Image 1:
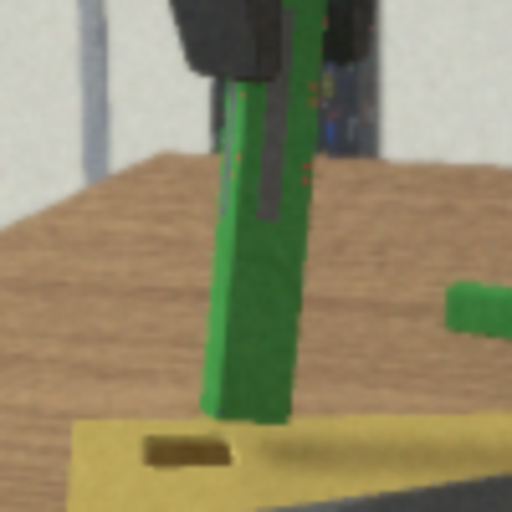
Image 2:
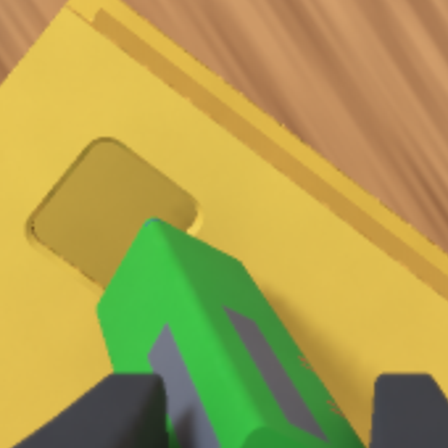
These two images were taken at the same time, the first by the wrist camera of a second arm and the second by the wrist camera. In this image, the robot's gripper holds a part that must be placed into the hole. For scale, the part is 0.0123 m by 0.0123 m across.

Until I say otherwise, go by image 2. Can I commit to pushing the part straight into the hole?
Not yet. Swing the part's back end 9° left and 6° away from the camera, pivoting on its leading end. Turn it 8° clockwise, as seen from its back end. Move the part 7.6 mm left and 4.0 mm toward the camera. Then slide it straight in.

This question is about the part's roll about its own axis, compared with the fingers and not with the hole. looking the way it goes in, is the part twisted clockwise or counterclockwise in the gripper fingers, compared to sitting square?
clockwise

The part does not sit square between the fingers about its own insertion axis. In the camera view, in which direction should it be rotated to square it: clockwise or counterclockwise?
Counterclockwise

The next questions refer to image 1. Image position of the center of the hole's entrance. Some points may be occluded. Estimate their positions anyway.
(189, 450)

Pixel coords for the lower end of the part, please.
(243, 416)

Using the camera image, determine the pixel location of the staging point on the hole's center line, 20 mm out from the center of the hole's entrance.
(189, 329)

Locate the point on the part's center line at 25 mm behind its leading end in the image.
(258, 259)

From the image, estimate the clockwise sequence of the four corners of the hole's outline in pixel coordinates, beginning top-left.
(144, 436), (229, 435), (236, 464), (146, 466)

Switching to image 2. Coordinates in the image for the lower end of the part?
(170, 289)

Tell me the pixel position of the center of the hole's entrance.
(114, 223)

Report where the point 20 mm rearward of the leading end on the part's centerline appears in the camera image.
(195, 341)

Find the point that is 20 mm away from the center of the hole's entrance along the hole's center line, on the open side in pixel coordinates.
(95, 279)

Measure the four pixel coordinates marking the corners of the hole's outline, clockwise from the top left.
(102, 135), (204, 212), (125, 308), (23, 233)

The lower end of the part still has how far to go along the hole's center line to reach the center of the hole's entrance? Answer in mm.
5.7 mm

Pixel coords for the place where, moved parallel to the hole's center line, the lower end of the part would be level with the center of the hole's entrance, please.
(173, 273)

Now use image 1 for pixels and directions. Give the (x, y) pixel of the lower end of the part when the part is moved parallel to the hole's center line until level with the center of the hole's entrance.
(243, 450)

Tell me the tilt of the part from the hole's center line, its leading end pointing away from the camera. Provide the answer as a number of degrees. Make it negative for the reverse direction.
-9

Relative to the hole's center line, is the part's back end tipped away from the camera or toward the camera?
Away

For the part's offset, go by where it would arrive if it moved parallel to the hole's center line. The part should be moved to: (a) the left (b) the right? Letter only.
a

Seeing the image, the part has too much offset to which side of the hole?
The right

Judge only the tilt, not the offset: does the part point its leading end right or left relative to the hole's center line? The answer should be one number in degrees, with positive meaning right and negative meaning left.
-5
